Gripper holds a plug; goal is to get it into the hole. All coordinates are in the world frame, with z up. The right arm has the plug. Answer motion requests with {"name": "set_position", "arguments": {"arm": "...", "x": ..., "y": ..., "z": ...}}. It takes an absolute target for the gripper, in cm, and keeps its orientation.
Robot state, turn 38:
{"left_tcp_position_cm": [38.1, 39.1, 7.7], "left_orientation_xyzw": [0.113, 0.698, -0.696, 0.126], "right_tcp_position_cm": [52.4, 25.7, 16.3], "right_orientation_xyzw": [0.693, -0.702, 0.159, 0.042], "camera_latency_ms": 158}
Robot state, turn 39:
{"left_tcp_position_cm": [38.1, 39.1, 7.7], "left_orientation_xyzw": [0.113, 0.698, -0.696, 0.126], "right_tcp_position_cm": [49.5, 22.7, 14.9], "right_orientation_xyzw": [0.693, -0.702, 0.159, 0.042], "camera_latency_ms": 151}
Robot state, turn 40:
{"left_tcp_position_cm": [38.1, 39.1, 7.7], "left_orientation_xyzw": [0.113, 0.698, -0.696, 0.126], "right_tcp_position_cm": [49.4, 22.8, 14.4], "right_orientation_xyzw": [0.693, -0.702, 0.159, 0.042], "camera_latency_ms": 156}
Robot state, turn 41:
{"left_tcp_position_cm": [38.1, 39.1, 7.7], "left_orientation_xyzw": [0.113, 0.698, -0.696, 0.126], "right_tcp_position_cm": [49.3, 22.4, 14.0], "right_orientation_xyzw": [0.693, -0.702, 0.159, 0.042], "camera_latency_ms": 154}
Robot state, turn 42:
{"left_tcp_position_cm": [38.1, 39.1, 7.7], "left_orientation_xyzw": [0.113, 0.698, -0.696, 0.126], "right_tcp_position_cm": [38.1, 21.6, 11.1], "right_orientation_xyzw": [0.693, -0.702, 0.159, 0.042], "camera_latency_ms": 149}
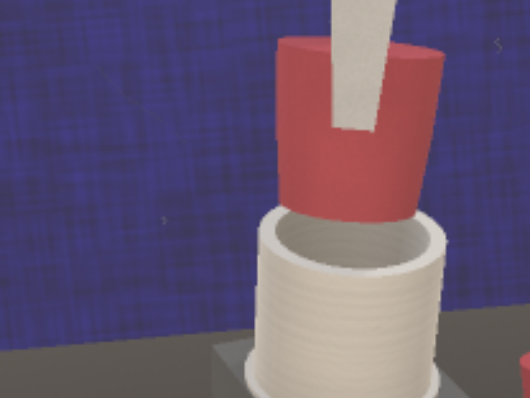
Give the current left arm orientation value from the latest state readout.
[0.113, 0.698, -0.696, 0.126]
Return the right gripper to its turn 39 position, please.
{"name": "set_position", "arguments": {"arm": "right", "x": 49.5, "y": 22.7, "z": 14.9}}
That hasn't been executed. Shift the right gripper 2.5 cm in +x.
{"name": "set_position", "arguments": {"arm": "right", "x": 40.6, "y": 21.6, "z": 11.1}}
